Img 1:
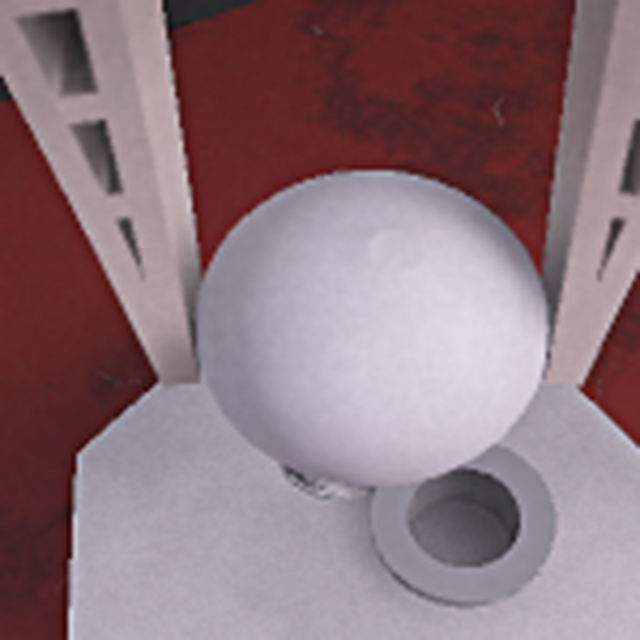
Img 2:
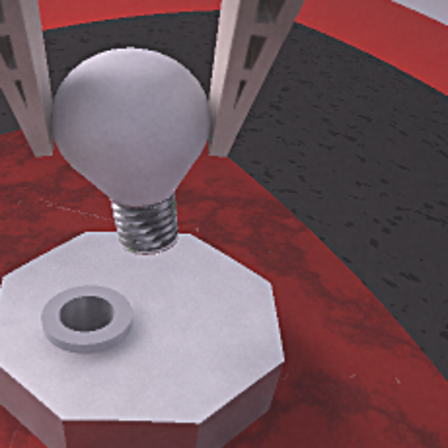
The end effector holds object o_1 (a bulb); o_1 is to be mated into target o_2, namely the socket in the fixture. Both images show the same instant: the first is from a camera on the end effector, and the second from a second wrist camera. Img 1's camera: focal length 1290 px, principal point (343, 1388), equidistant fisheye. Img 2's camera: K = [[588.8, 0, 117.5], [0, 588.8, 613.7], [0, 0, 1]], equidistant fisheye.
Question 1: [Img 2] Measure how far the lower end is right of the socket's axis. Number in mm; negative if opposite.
18.8
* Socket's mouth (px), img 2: (86, 313)
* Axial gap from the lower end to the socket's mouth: 30.1 mm
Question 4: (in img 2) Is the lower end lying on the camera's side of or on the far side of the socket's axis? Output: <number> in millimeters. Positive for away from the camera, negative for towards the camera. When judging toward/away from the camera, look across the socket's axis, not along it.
-1.4
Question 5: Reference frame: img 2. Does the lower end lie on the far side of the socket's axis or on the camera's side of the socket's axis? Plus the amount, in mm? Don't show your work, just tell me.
Camera's side, 1.4 mm
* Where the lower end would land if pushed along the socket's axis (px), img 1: (341, 511)
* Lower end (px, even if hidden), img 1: (336, 447)
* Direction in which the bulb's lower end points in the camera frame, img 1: [-0.10, -0.35, 0.93]
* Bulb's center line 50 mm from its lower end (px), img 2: (124, 78)
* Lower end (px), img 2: (148, 239)
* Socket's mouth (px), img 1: (464, 517)
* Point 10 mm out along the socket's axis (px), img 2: (84, 290)
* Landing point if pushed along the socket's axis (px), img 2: (146, 314)
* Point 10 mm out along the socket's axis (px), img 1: (468, 498)
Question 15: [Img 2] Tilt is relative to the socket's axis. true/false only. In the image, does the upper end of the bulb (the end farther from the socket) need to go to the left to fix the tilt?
false
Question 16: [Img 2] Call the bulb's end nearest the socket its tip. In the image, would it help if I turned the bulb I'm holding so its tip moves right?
No
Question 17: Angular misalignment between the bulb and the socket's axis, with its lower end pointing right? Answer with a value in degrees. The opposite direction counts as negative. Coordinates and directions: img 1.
-7
